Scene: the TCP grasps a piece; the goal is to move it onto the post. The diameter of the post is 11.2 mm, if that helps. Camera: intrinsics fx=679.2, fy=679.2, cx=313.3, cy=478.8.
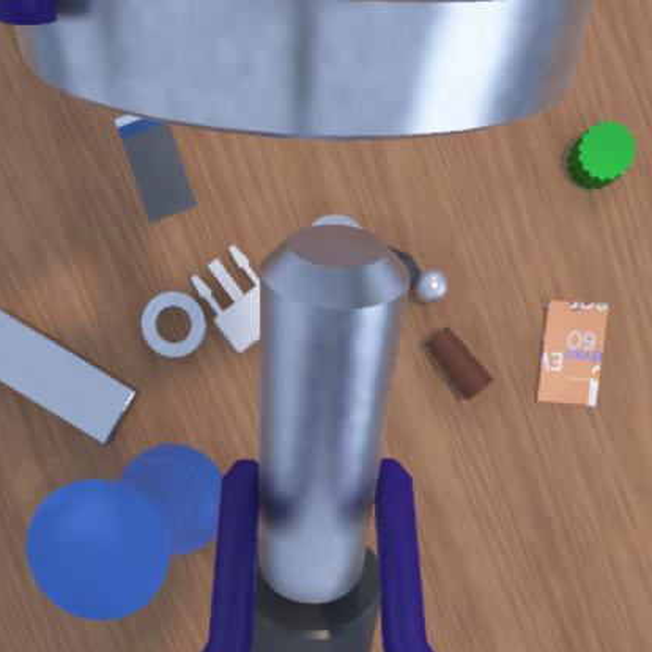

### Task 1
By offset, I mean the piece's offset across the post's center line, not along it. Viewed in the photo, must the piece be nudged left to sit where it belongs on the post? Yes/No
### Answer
No

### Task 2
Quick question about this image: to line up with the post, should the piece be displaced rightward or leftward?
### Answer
It should be displaced rightward.

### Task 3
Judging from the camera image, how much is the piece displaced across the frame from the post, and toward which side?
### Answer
3 mm toward the left

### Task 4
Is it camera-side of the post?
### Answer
No.

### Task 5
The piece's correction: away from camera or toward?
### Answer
Toward the camera.

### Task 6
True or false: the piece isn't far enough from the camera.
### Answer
False
